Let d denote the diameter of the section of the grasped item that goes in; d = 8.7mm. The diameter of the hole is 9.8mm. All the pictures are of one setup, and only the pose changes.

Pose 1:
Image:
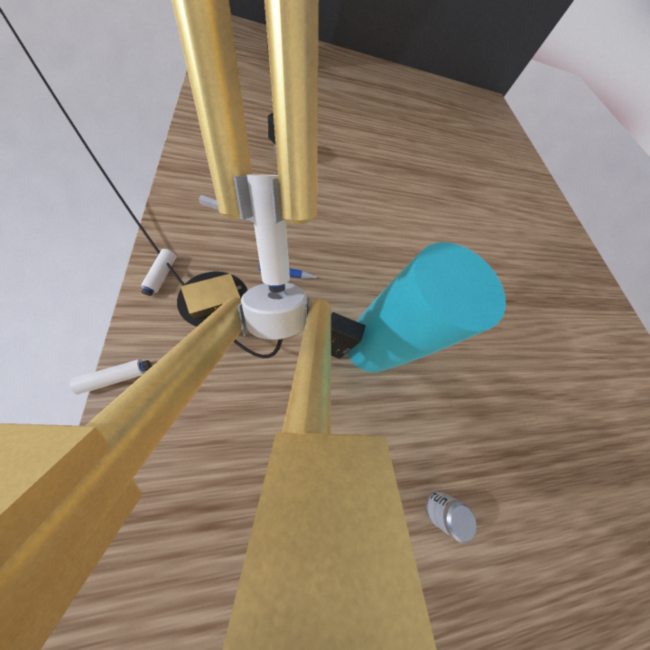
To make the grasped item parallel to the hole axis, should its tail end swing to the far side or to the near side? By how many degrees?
0°
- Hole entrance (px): (277, 294)
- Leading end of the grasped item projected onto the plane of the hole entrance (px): (277, 294)
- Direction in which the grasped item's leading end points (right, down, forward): [-0.03, 0.81, 0.59]

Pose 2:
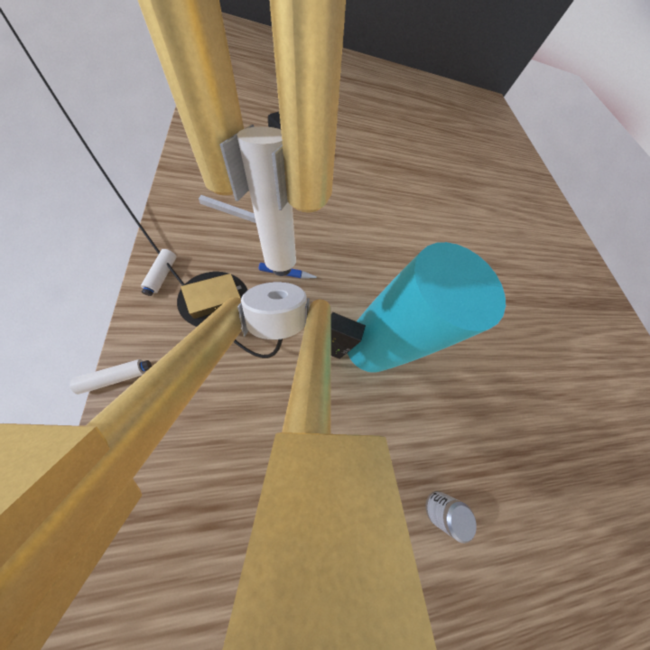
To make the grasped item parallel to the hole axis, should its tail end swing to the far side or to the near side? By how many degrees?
20° to the far side
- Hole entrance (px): (277, 294)
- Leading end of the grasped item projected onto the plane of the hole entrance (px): (284, 300)
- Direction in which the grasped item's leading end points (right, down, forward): [-0.05, 0.56, 0.83]

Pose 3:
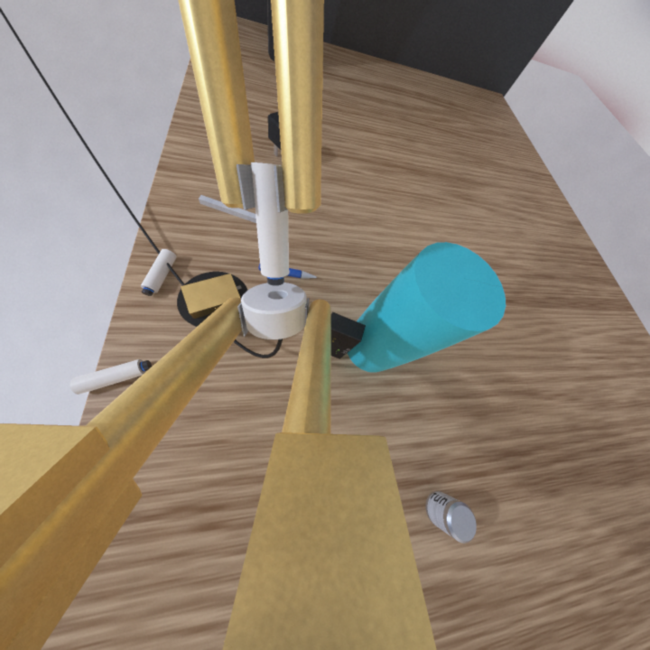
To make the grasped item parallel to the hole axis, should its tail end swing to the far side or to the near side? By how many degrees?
1° to the near side
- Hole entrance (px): (277, 294)
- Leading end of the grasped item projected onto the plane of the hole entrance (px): (277, 294)
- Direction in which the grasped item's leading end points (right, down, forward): [-0.08, 0.82, 0.56]

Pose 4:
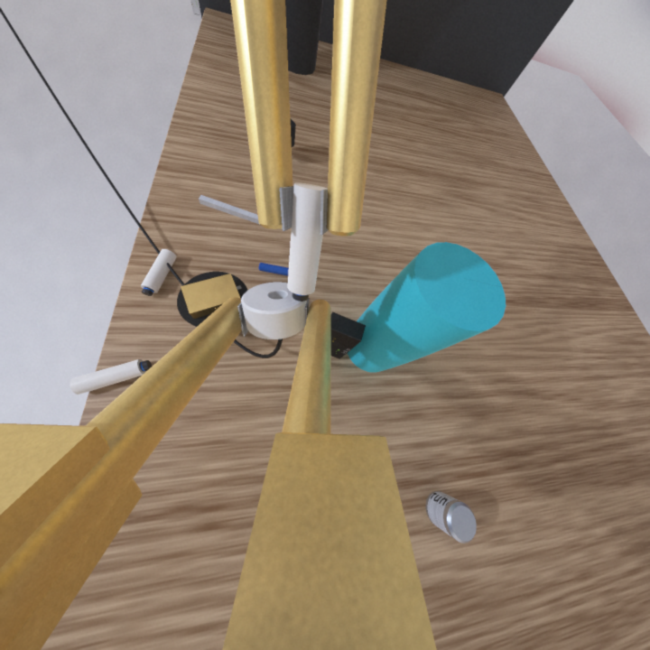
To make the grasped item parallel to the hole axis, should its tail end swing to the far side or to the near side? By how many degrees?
4° to the far side
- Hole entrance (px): (277, 294)
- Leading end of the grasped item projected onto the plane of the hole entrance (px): (300, 298)
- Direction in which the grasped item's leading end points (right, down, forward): [-0.16, 0.78, 0.61]

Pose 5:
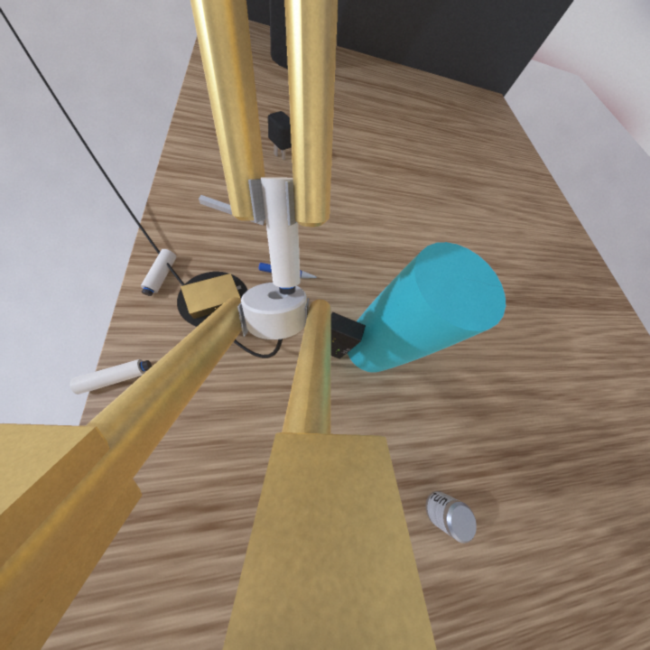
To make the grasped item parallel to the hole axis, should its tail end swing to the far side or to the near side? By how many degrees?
0°
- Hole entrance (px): (277, 294)
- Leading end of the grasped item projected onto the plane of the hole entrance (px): (287, 295)
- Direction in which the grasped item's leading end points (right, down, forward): [-0.03, 0.81, 0.58]

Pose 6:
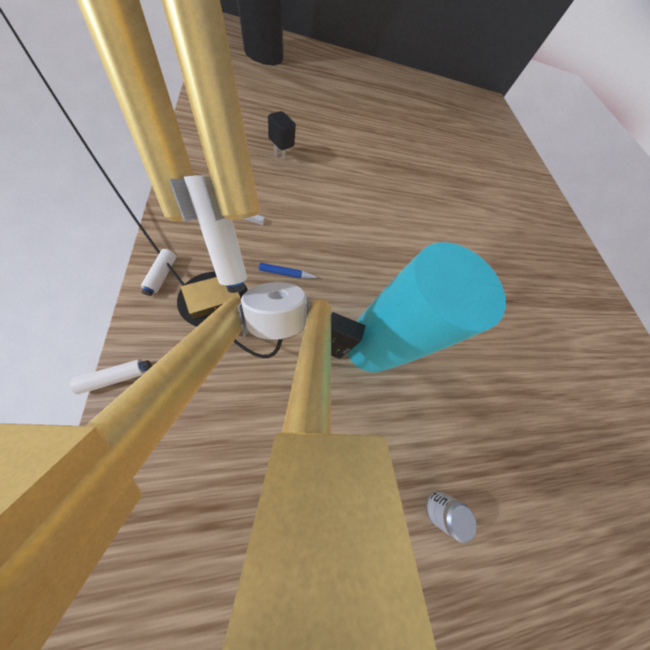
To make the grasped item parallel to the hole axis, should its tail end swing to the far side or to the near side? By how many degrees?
4° to the near side
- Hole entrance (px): (277, 294)
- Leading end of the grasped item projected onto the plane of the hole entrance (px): (237, 293)
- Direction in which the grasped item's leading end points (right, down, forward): [0.05, 0.84, 0.54]

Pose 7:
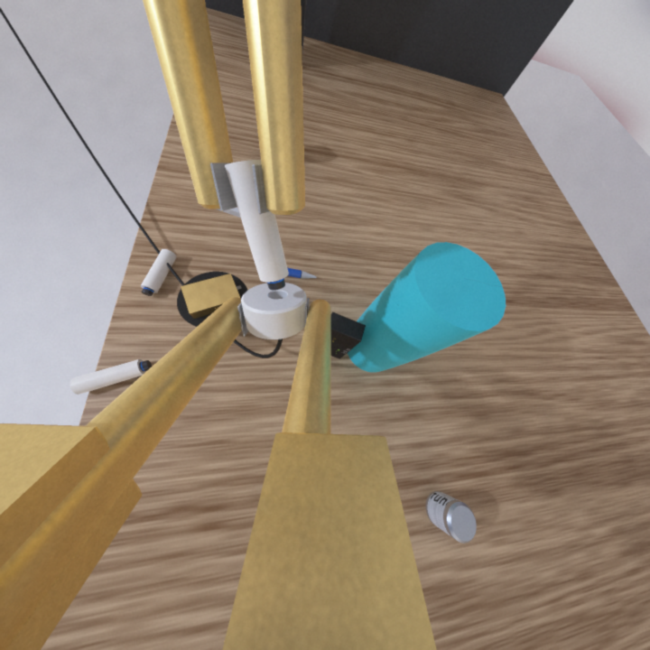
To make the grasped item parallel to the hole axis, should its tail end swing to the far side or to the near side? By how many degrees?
4° to the near side
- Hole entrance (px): (277, 294)
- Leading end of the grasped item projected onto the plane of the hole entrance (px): (278, 299)
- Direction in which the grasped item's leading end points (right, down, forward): [0.13, 0.83, 0.55]

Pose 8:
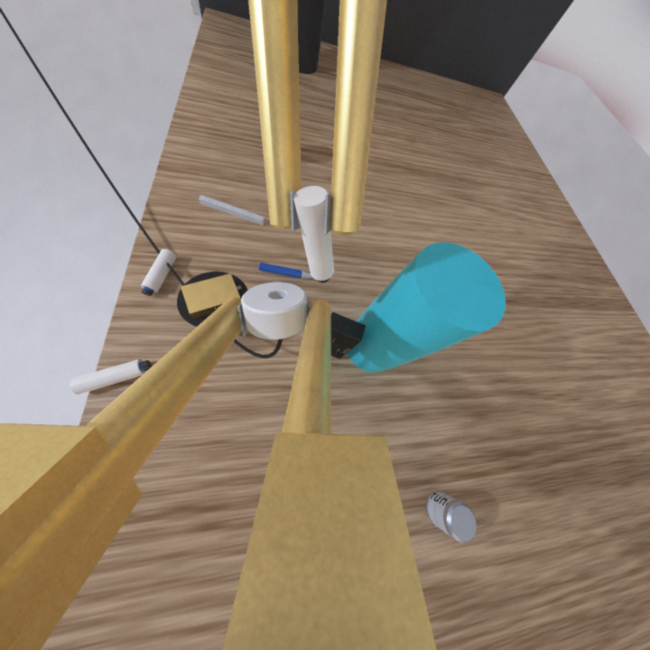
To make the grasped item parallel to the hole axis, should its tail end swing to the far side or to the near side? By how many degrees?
24° to the far side
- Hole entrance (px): (277, 294)
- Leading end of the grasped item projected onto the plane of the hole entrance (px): (323, 280)
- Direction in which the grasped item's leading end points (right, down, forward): [0.10, 0.48, 0.87]
